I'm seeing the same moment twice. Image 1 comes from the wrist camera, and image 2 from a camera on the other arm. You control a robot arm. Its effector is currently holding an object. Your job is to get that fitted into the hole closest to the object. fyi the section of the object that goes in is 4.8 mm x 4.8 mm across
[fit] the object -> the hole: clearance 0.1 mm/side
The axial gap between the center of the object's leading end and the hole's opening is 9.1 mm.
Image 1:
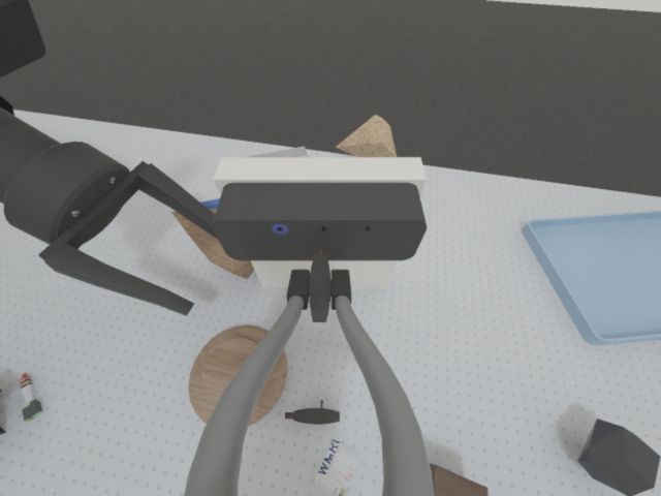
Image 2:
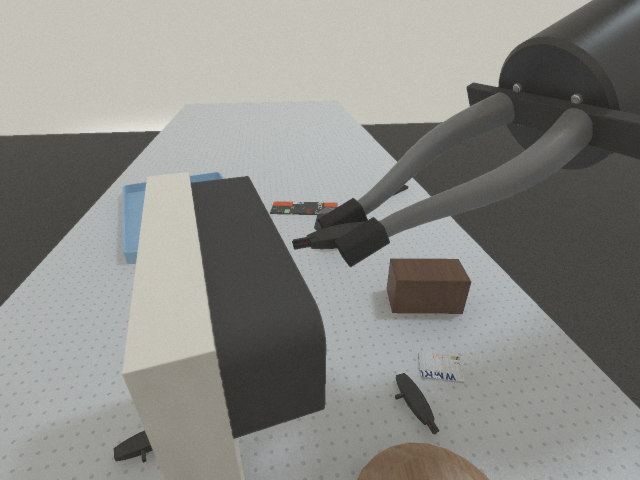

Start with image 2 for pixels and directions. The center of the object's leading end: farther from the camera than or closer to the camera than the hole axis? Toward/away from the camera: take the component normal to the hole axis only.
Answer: farther
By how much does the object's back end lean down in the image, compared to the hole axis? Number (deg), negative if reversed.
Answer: 0
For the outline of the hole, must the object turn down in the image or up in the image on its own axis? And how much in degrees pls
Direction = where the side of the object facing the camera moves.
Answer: Can't tell exactly from this view: probably between 23° up and 10° down. A closer look or another angle would help.
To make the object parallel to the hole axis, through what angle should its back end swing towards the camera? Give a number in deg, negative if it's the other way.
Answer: 0
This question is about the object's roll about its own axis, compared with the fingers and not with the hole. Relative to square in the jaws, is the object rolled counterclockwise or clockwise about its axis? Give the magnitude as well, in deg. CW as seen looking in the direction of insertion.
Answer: Hard to tell from this view: probably between 7° clockwise and 27° counterclockwise. A closer look or another angle would help.
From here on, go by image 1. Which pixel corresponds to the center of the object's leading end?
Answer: (321, 246)
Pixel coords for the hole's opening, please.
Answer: (323, 229)
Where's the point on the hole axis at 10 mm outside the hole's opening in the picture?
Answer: (323, 242)
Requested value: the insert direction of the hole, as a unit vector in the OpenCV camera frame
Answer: [0.00, -0.83, 0.55]
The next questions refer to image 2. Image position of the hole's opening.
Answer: (272, 236)
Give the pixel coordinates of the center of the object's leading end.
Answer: (293, 244)
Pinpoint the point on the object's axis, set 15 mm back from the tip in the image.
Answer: (324, 239)
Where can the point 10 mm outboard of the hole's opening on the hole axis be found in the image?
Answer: (294, 232)
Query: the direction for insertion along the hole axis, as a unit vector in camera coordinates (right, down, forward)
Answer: [-0.94, 0.17, -0.29]
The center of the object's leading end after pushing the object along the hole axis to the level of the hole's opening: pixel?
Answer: (274, 248)
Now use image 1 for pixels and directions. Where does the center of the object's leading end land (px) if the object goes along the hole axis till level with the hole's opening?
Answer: (321, 234)
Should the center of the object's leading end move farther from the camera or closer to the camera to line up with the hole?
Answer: closer
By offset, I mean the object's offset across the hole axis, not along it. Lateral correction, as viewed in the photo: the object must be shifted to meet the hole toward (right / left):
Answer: Right
